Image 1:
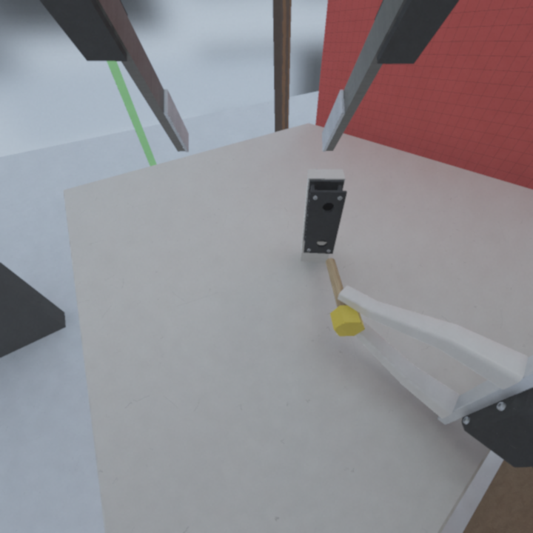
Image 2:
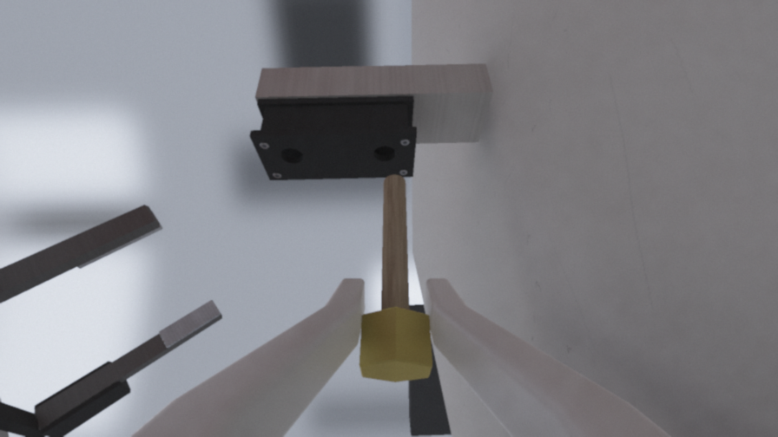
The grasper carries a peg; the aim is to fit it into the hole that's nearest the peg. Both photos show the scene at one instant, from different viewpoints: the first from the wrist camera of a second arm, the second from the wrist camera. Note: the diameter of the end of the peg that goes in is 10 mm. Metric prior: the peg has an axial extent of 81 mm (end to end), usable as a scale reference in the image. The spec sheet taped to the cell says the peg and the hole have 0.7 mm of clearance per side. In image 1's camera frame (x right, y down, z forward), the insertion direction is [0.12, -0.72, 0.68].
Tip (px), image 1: (330, 261)
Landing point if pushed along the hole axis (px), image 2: (392, 142)
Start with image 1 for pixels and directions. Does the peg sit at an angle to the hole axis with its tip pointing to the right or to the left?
Left
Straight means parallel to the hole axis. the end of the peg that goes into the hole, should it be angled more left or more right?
right
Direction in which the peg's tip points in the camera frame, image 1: [0.01, -0.70, 0.71]
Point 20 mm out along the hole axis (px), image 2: (385, 185)
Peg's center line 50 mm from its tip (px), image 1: (340, 298)
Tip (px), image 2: (394, 182)
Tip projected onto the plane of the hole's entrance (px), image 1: (328, 246)
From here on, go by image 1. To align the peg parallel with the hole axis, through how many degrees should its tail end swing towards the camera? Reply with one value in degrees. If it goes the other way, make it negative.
-1
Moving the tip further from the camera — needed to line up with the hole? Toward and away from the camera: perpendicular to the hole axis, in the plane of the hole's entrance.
No
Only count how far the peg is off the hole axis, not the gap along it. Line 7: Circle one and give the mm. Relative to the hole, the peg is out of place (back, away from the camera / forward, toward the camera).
Back, away from the camera, 5.7 mm
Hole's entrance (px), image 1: (321, 243)
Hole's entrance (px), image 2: (384, 153)
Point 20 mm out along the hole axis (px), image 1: (322, 255)
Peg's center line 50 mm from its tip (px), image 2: (395, 282)
